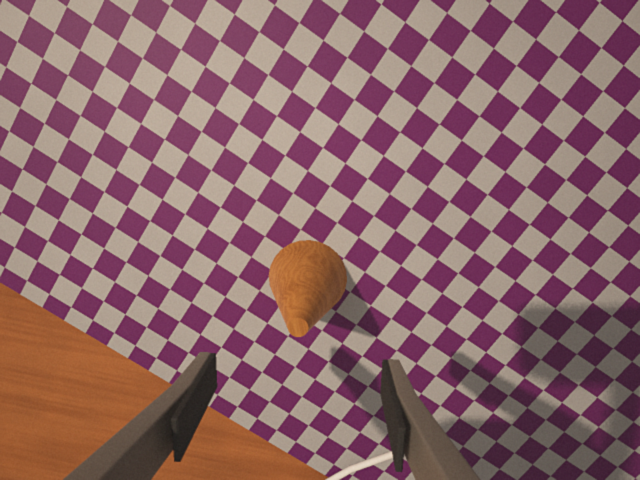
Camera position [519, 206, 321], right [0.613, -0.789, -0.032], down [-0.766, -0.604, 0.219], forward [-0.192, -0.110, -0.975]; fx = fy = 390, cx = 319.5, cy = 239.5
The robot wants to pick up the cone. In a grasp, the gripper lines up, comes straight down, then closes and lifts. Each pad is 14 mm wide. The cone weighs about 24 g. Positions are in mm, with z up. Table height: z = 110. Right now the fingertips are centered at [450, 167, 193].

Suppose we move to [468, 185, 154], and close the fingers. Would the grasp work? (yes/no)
no
